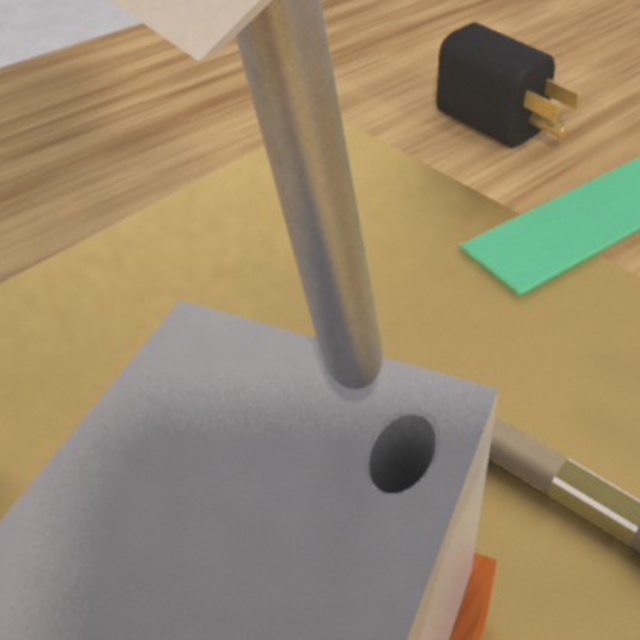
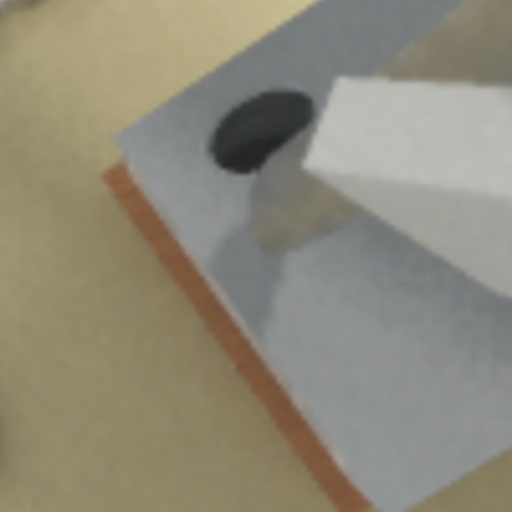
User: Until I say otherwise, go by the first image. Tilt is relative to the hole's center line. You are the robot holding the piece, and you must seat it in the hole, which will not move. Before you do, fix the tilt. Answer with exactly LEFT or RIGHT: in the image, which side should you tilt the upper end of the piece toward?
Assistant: RIGHT

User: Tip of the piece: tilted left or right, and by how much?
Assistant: Right by 7°

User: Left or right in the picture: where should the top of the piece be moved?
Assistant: Right

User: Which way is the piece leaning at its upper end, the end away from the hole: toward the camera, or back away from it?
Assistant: Toward the camera

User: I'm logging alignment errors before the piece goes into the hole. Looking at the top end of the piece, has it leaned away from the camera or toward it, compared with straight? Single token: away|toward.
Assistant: toward

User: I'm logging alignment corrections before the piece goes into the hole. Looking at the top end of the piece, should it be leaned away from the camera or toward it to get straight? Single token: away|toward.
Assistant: away

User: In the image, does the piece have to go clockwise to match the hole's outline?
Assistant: Yes.

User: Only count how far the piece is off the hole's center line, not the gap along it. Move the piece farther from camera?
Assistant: No

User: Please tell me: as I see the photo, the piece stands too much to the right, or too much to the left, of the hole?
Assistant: Too much to the left

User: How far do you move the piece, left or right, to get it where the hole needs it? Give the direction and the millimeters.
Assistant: 8 mm right
